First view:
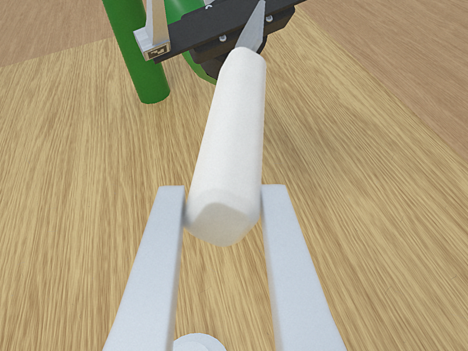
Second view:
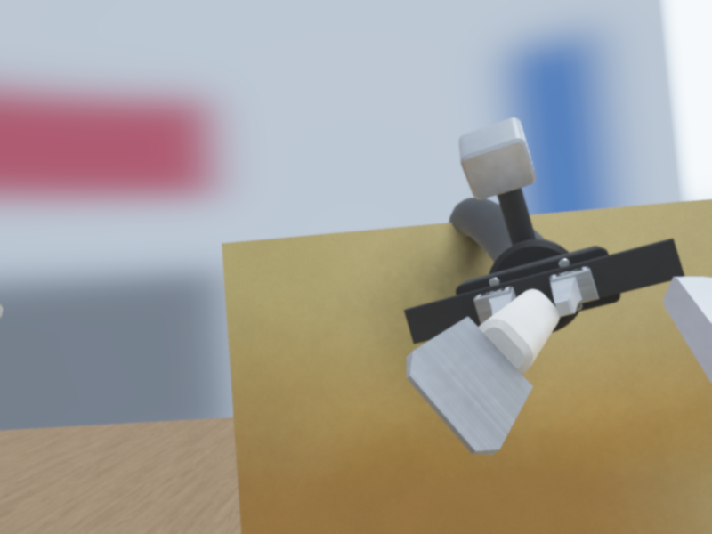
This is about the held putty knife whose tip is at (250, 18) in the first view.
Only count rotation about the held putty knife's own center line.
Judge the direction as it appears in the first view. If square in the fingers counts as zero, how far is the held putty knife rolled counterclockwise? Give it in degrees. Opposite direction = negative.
-28

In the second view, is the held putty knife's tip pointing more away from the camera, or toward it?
toward

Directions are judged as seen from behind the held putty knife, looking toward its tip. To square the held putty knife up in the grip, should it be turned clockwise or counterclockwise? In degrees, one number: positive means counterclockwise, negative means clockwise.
28

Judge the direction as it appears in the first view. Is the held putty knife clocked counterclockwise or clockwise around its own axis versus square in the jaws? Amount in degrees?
clockwise, 28°
